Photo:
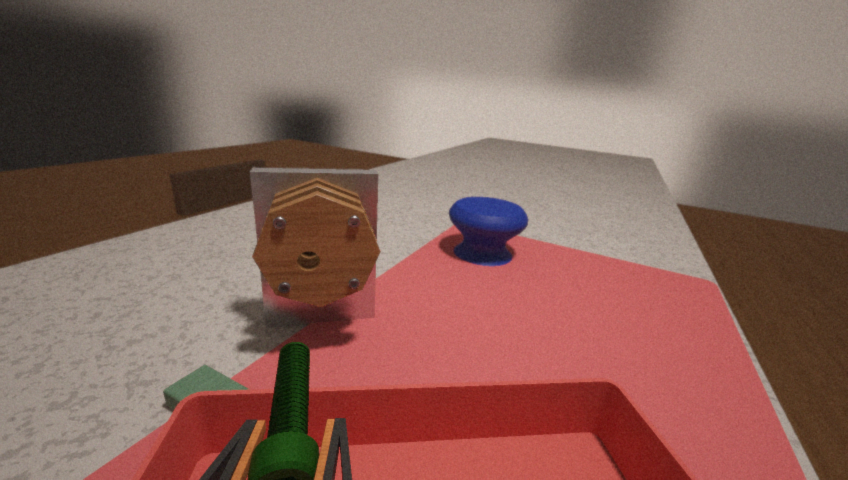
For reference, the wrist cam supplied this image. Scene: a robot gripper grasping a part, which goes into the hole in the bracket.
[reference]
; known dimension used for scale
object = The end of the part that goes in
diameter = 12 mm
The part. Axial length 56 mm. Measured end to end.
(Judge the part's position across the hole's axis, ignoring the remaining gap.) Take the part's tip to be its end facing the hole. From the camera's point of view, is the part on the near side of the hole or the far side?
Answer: The far side.

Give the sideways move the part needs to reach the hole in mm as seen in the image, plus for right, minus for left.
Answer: +3.3 mm

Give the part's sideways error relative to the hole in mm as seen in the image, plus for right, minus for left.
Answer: -3.3 mm

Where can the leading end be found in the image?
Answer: (294, 353)

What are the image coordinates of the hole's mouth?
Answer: (308, 261)

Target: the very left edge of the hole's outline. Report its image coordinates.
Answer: (297, 260)

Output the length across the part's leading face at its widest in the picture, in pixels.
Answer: 31 px

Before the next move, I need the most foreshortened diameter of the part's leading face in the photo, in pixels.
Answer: 23 px

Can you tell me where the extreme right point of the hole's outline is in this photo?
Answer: (320, 261)

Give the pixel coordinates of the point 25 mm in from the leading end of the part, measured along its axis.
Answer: (290, 401)

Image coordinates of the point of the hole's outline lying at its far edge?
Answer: (307, 271)

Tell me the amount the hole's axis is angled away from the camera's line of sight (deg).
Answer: 26 degrees

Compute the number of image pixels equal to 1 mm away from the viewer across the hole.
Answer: 1.5

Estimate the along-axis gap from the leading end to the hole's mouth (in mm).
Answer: 80.3 mm

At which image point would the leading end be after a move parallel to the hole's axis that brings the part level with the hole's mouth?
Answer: (302, 264)

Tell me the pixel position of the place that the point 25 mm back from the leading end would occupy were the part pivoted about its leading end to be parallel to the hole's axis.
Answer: (290, 401)

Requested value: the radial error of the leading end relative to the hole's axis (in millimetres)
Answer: 3.9 mm
